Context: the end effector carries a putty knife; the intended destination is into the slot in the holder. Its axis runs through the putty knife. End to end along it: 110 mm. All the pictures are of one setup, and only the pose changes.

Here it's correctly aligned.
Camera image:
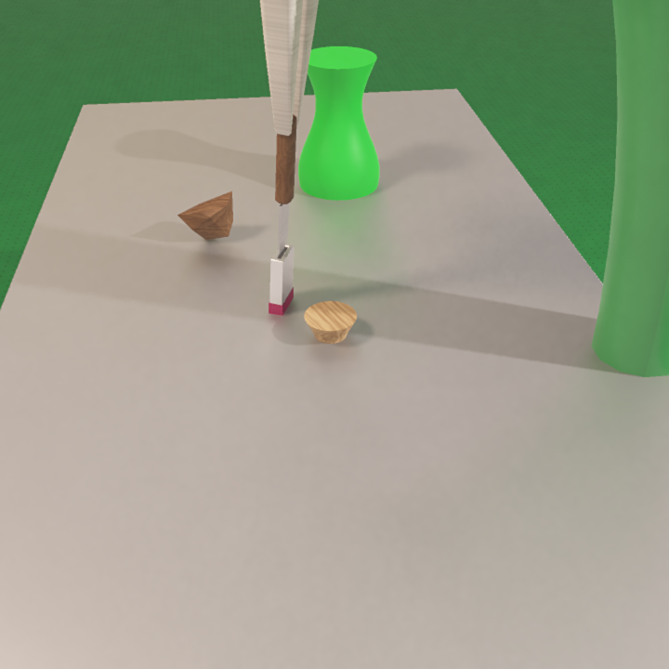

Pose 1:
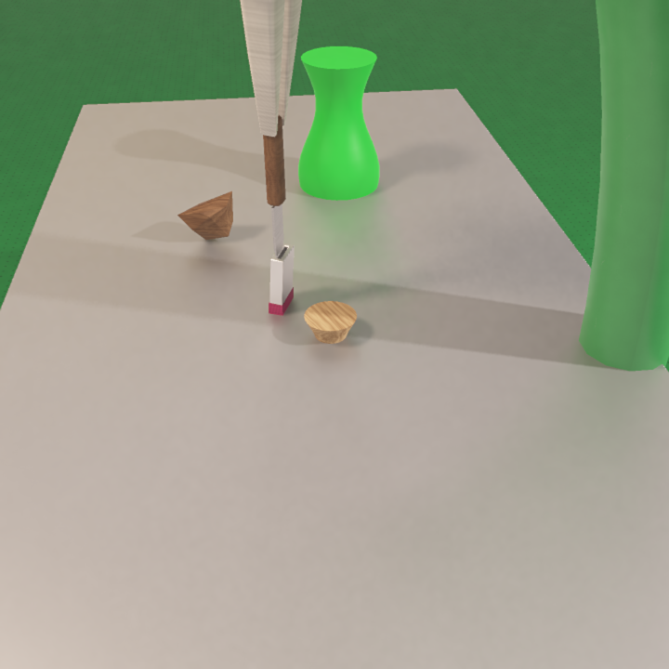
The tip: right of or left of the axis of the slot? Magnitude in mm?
Left, 2.7 mm
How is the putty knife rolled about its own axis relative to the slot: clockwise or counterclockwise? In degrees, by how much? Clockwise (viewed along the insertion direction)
0°
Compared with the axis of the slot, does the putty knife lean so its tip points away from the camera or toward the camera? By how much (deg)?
Toward, 3°
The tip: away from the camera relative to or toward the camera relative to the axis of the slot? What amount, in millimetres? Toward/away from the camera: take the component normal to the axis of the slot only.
Toward, 5.0 mm
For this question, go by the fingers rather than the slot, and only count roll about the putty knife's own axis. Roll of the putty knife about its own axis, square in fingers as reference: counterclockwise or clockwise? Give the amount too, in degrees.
0°
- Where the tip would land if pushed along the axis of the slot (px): [279, 255]
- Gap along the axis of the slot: 2.7 mm

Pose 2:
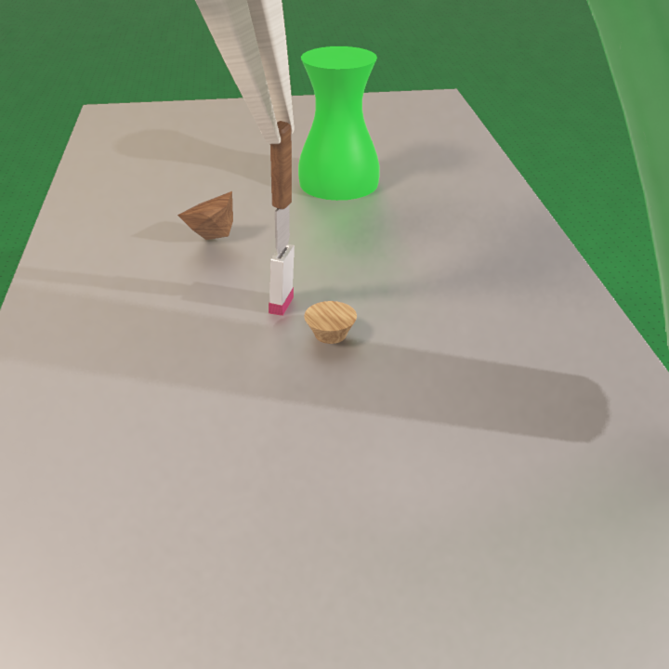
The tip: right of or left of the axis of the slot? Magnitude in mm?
0.0 mm
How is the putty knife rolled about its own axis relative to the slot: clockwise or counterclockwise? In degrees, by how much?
Clockwise, 11°
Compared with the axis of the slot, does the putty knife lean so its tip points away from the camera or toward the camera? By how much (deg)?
Away, 7°
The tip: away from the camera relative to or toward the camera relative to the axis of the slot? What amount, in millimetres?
Away, 0.1 mm
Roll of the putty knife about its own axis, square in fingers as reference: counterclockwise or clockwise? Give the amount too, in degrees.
Counterclockwise, 1°
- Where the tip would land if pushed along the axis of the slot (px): [282, 251]
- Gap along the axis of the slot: 2.5 mm

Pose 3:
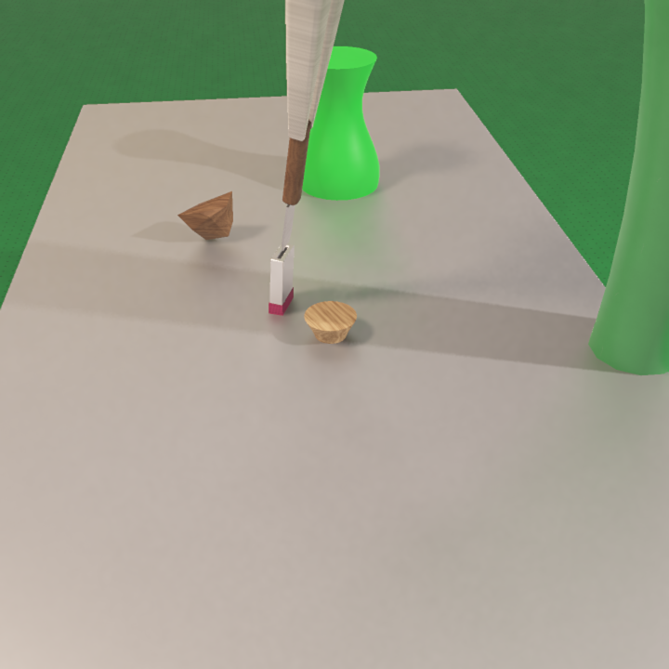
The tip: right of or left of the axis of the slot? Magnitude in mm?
Right, 2.2 mm
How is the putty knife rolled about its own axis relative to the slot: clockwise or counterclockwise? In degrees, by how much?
0°
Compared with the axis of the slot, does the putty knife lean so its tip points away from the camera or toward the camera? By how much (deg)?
Away, 6°
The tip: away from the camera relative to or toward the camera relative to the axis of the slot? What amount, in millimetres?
Toward, 0.9 mm
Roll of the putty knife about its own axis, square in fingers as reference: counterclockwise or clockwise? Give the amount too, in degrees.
0°
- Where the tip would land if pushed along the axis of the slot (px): [285, 252]
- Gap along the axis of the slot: 6.5 mm

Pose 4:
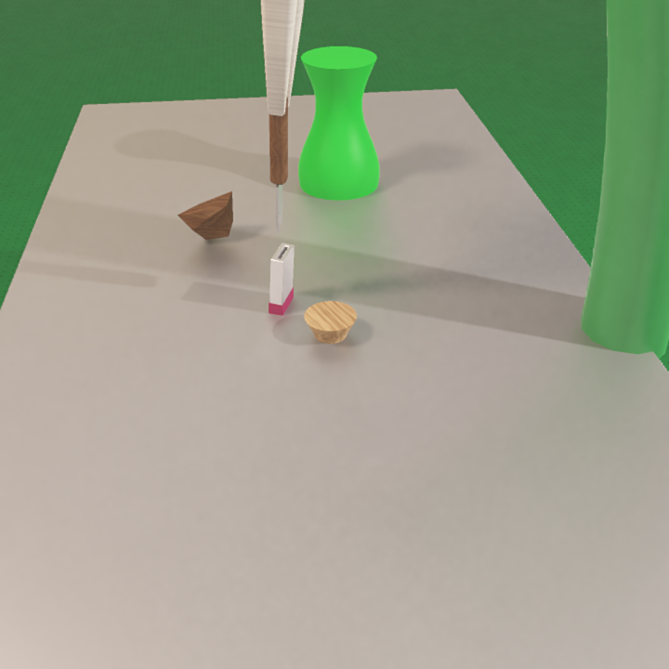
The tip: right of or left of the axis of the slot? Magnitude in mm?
Left, 3.1 mm
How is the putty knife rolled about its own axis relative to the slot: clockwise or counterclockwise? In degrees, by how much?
Counterclockwise, 9°
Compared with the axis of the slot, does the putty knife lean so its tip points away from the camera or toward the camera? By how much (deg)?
Away, 6°
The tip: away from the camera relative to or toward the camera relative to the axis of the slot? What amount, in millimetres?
Away, 6.4 mm
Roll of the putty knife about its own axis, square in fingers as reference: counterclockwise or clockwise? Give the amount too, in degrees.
0°
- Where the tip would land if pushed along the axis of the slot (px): [278, 247]
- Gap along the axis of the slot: 19.3 mm

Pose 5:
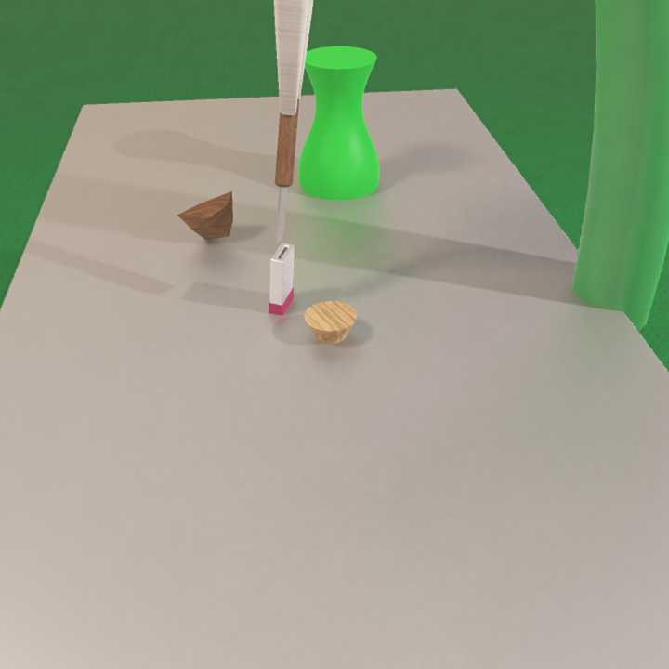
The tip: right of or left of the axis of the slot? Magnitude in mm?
Left, 2.9 mm
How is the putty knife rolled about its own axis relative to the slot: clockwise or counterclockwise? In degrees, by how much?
Counterclockwise, 3°
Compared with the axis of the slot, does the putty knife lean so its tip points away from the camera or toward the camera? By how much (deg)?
Toward, 21°
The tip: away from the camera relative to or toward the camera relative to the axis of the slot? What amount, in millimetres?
Toward, 4.6 mm
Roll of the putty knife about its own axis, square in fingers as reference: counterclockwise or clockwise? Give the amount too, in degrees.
Clockwise, 8°
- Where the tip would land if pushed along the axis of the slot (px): [278, 254]
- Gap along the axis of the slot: 12.9 mm

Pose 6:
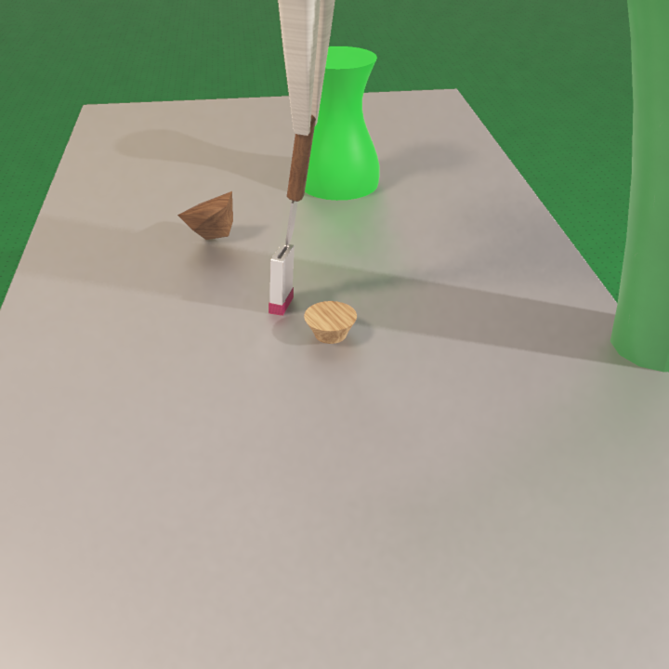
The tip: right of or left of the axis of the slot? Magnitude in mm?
Right, 4.5 mm
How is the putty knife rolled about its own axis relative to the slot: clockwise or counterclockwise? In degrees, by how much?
Counterclockwise, 4°
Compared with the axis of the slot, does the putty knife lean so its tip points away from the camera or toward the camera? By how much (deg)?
Away, 3°
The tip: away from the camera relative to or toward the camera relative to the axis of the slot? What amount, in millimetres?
Away, 12.2 mm
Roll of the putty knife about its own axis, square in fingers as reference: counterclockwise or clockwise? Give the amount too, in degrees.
Counterclockwise, 4°
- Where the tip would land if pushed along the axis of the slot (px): [288, 244]
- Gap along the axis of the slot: 1.5 mm

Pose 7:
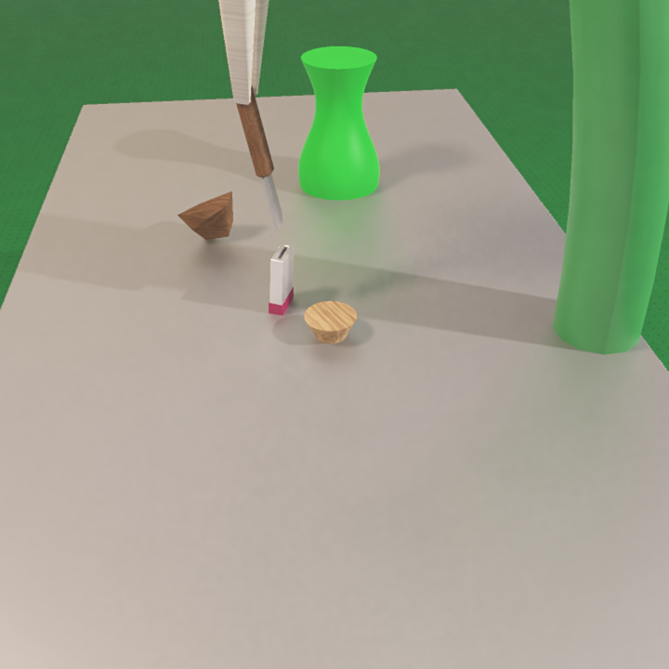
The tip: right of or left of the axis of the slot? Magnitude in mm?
Left, 2.8 mm
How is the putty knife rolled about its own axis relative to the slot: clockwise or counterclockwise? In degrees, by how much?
Counterclockwise, 4°
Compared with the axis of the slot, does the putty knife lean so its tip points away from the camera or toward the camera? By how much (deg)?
Toward, 8°
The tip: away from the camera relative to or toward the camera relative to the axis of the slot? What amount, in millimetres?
Toward, 2.3 mm
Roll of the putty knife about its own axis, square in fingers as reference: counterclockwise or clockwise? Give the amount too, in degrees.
0°
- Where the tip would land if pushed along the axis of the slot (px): [279, 253]
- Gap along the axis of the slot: 25.0 mm
